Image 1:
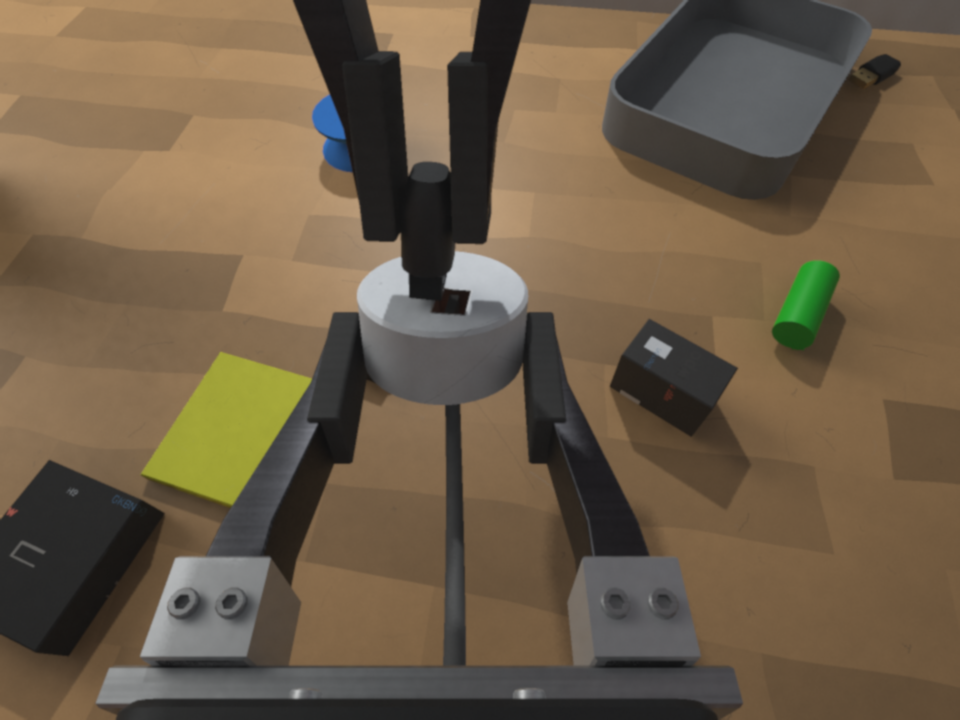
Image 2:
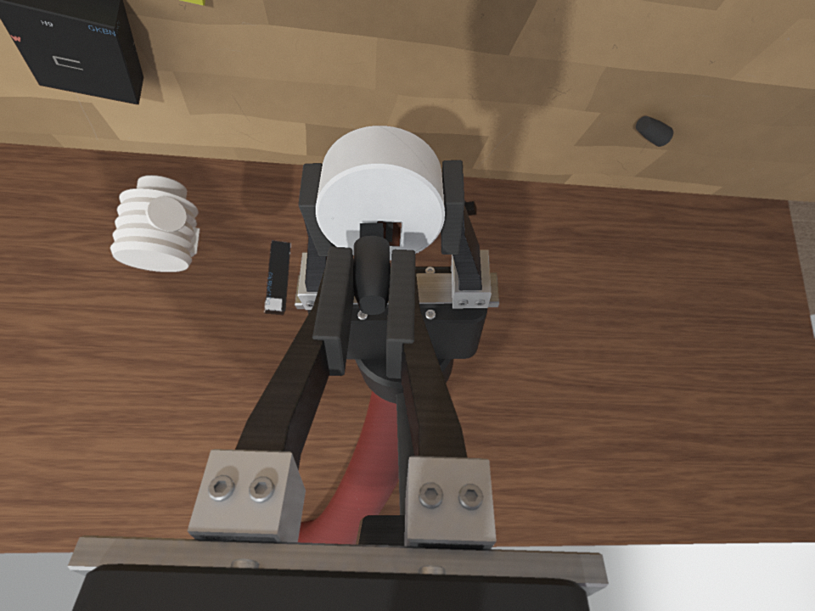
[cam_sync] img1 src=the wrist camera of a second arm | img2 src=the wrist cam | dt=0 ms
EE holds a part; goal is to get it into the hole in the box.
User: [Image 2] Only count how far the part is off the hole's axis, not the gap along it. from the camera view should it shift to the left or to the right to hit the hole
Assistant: to the right
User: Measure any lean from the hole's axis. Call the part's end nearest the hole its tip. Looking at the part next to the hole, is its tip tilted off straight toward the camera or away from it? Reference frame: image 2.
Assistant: Its tip is tilted off toward the camera.
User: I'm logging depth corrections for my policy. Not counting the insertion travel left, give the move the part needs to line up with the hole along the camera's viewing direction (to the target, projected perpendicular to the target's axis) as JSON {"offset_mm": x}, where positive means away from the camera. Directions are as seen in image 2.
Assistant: {"offset_mm": 2.0}
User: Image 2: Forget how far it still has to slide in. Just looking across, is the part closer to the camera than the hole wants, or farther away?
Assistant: closer
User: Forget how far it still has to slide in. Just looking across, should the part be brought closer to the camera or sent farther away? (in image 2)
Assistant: farther away
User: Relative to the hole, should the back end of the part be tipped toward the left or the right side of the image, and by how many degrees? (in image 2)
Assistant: Toward the left side, 3 degrees
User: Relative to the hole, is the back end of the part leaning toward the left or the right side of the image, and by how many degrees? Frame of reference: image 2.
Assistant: Toward the right side, 3 degrees
